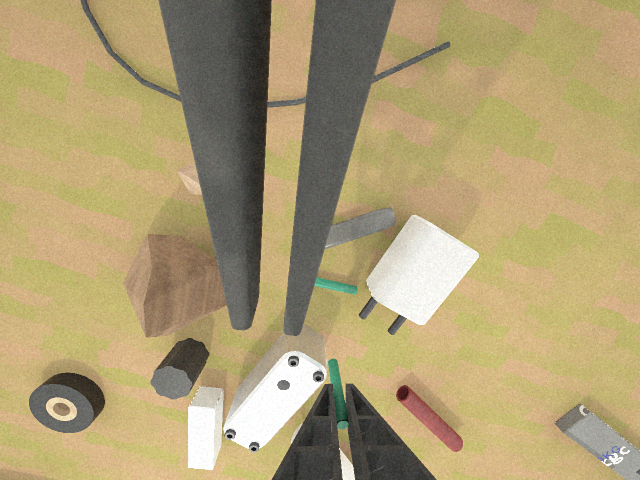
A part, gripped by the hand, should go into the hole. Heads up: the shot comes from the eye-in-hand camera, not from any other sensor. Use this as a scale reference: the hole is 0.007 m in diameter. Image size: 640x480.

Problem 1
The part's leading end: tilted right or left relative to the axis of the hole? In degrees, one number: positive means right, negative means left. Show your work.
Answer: Leading end at (332, 362)
30 mm back along its center line: (341, 420)
If it were straight, that would be at (336, 417)
The difference has a component of 5.4 px right
At about 2.54 px/mm, that's 5.4 / 2.54 = 2.1 mm
Its tail end leans asin(2.1 / 30) = 4° that way, so its leading end points left
Final answer: -4
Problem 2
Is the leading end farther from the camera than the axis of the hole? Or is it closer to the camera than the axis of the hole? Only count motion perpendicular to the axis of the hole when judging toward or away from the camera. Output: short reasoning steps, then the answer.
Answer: Leading end at (332, 362), hole at (283, 385)
Gap along the axis ≈ 0.8 mm
Pushed straight in, it lands at (332, 360)
Its miss has a component of 26.2 px closer to the camera
Scale that way ≈ 1.62 px/mm
Offset = 26.2 / 1.62 = 16.2 mm
Final answer: closer
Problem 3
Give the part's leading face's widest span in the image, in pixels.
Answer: 10 px
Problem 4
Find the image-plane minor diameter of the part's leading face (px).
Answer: 8 px
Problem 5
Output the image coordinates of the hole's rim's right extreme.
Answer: (290, 385)
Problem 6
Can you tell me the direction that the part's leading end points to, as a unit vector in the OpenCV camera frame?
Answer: [-0.07, -0.33, 0.94]
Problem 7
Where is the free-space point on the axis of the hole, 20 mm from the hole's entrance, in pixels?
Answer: (278, 421)
